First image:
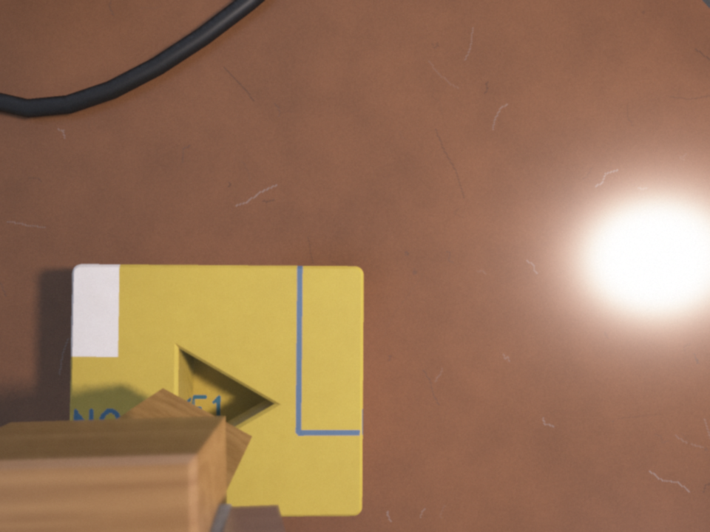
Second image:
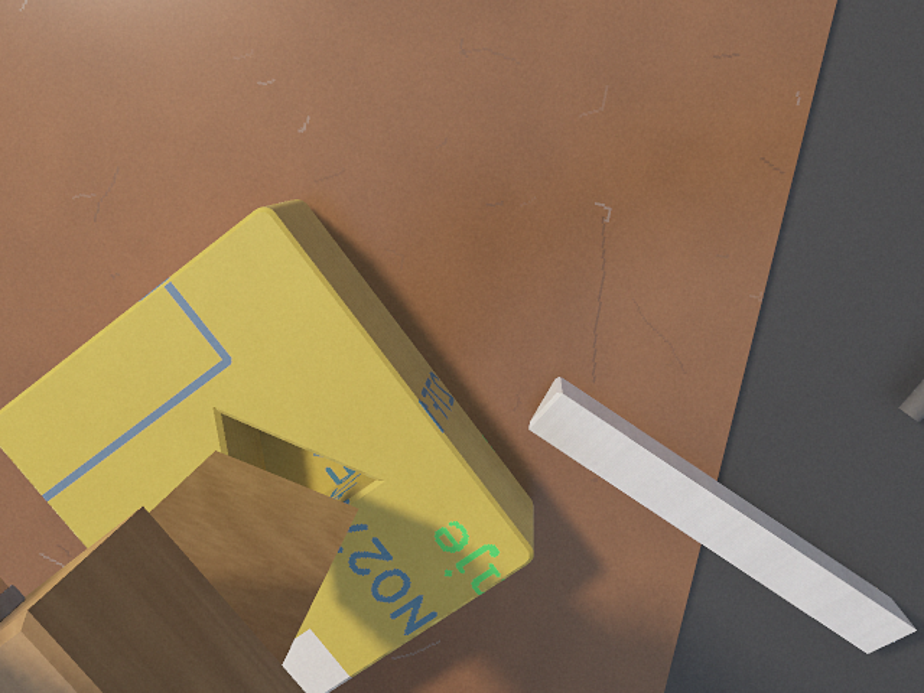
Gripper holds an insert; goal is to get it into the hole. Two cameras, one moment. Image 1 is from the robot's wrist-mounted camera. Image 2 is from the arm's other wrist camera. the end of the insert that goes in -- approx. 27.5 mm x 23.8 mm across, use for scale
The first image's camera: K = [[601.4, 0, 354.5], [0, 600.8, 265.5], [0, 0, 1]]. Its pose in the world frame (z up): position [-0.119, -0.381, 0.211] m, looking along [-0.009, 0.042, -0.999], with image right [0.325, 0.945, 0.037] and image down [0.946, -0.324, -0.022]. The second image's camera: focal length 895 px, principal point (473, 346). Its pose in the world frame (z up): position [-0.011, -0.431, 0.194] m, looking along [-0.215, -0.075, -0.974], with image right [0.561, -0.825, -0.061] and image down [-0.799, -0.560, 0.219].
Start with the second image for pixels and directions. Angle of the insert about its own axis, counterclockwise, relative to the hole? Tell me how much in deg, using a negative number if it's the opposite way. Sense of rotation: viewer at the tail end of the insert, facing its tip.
2
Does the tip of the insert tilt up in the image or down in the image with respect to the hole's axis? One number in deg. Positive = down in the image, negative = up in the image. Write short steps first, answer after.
Tip at (272, 517)
50 mm back along its center line: (159, 676)
If it were straight, that would be at (161, 679)
The difference has a component of 2.9 px up in the image
At about 7.13 px/mm, that's 2.9 / 7.13 = 0.4 mm
Its tail end leans asin(0.4 / 50) = 0° that way
So: 0
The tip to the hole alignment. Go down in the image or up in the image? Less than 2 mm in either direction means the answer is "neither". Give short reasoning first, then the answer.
Tip at (272, 517), hole at (280, 490)
Gap along the axis ≈ 19.8 mm
Pushed straight in, it lands at (300, 477)
Its miss has a component of 12.5 px up in the image
Scale that way ≈ 4.66 px/mm
Offset = 12.5 / 4.66 = 2.7 mm
So: Down
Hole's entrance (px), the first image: (209, 404)
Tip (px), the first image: (193, 438)
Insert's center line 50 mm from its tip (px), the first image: (134, 508)
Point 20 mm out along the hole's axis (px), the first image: (194, 419)
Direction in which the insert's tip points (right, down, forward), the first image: [-0.05, 0.02, 1.00]
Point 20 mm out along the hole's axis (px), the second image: (250, 531)
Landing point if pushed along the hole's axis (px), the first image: (208, 420)
